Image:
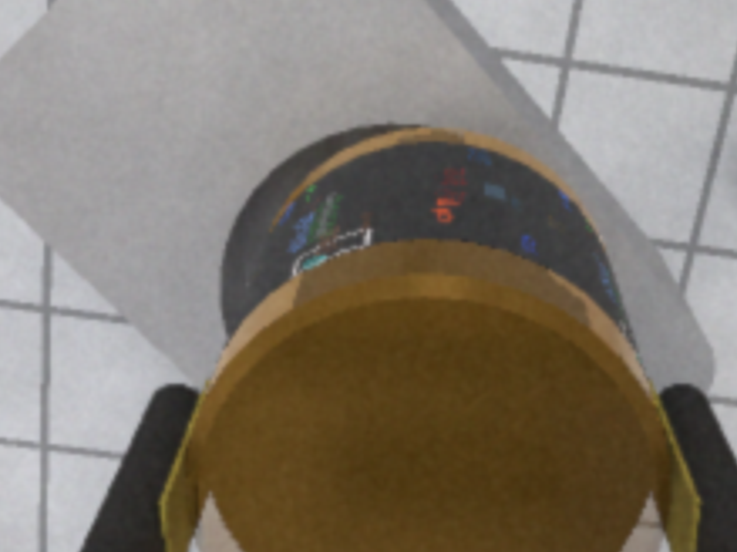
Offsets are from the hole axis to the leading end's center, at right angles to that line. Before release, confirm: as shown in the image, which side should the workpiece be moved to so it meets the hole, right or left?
Left
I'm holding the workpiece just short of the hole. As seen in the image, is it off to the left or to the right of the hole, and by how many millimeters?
To the right, 6.6 mm
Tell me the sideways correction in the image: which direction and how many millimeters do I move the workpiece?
Left, 6.6 mm
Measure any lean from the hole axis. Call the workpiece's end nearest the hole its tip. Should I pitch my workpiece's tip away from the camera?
Yes.
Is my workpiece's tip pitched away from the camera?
No.
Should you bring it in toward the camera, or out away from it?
Out away from it
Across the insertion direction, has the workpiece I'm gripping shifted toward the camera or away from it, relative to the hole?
It has shifted toward the camera.
